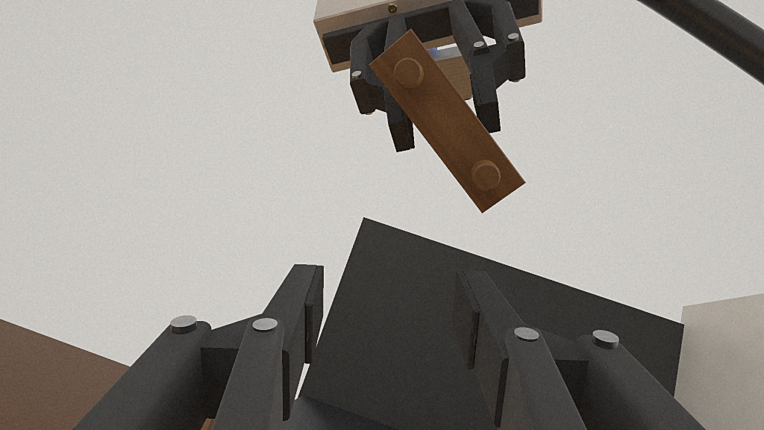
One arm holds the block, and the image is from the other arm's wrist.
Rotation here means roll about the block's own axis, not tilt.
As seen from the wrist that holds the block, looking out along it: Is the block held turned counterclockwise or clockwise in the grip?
Clockwise
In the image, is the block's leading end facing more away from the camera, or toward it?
Toward
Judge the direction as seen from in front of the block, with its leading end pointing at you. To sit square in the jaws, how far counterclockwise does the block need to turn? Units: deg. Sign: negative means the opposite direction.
-26
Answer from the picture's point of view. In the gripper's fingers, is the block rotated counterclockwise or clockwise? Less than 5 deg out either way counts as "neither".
Counterclockwise
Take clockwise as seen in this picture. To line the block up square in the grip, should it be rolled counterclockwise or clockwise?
Clockwise
